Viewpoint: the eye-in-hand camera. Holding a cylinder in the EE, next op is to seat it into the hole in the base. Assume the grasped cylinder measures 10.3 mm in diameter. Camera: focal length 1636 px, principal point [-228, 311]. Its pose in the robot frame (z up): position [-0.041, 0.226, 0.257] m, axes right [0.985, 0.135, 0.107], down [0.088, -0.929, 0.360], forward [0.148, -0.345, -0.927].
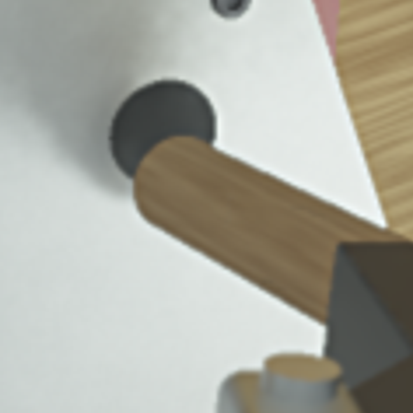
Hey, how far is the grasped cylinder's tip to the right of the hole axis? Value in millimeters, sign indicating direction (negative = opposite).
-0.4
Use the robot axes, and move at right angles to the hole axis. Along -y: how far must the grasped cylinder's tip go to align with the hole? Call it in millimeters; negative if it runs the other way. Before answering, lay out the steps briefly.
Move right ≈ 0.4 mm, along [0.99, 0.14, 0.00]
Move toward the bottom of the picture ≈ -3.9 mm, along [0.14, -0.99, 0.00]
y: 0.4 × 0.14 + -3.9 × -0.99 = 3.9 mm
=> -3.9
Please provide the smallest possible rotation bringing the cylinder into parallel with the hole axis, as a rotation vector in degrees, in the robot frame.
[2, -11, 0]
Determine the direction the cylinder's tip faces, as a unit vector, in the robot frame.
[-0.19, -0.03, -0.98]
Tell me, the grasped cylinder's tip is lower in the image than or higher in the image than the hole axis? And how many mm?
3.9 mm lower
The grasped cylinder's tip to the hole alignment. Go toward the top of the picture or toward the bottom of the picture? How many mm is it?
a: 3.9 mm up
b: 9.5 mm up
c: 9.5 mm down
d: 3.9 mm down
a
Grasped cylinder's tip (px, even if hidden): [173, 181]
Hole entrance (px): [163, 133]
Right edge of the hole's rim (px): [217, 132]
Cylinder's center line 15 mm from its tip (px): [252, 223]
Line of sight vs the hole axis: 25°
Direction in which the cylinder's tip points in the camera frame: [-0.30, -0.34, 0.89]
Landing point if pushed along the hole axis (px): [157, 168]
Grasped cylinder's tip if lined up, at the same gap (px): [179, 146]
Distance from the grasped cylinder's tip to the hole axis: 3.9 mm
